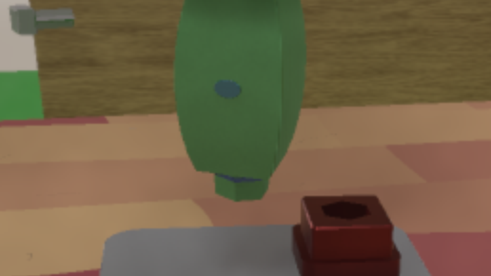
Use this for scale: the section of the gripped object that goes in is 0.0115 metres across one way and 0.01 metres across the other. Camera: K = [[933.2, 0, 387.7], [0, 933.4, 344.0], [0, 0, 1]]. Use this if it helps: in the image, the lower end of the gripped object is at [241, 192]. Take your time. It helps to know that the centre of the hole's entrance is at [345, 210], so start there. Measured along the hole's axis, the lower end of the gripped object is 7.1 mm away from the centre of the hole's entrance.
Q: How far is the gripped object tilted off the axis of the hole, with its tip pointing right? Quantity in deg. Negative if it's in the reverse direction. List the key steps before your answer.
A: Tip at [241, 192]
30 mm back along its center line: [243, 44]
If it were straight, that would be at [238, 43]
The difference has a component of 5.7 px right
At about 5.27 px/mm, that's 5.7 / 5.27 = 1.1 mm
Its tail end leans asin(1.1 / 30) = 2° that way, so its tip points left
So: -2
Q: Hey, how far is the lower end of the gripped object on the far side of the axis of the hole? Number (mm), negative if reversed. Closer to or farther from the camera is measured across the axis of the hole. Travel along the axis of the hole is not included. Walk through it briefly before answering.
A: Tip at [241, 192], hole at [345, 210]
Gap along the axis ≈ 7.1 mm
Pushed straight in, it lands at [242, 224]
Its miss has a component of 15.6 px toward the camera
Scale that way ≈ 1.67 px/mm
Offset = 15.6 / 1.67 = 9.3 mm
So: -9.3
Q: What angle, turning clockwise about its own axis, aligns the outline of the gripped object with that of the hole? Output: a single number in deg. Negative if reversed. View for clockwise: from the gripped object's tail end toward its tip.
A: -19
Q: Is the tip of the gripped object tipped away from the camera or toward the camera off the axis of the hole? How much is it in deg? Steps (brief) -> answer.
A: Tip at [241, 192]
30 mm back along its center line: [243, 44]
If it were straight, that would be at [238, 43]
The difference has a component of 1.2 px toward the camera
At about 1.08 px/mm, that's 1.2 / 1.08 = 1.1 mm
Its tail end leans asin(1.1 / 30) = 2° that way, so its tip points away from the camera
So: Away, 2 degrees
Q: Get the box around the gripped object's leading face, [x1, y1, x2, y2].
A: [216, 183, 266, 201]
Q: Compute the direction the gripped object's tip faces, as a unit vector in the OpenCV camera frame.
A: [-0.09, 0.86, 0.51]
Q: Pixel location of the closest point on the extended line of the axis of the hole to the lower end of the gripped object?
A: [346, 179]
